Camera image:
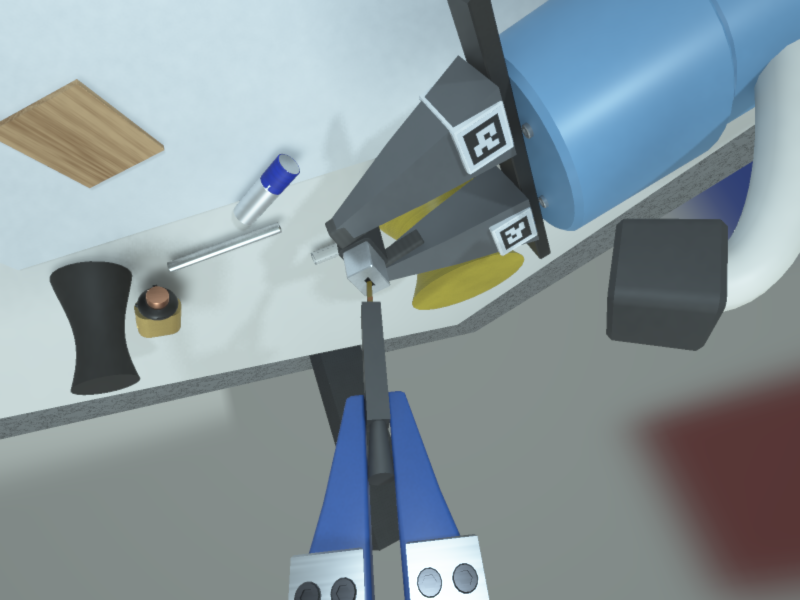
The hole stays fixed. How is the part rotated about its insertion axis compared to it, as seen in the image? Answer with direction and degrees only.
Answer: clockwise 31.9 degrees
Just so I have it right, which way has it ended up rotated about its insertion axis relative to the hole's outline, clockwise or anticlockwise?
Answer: Clockwise
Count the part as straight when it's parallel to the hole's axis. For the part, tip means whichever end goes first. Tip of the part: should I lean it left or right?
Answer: Left.
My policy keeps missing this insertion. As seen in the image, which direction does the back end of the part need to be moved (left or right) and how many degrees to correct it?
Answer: Right, 6.4 degrees
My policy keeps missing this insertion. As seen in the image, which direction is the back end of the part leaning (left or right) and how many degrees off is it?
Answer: Left, 6.4 degrees
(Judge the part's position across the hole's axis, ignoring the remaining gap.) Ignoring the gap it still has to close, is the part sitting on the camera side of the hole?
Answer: No
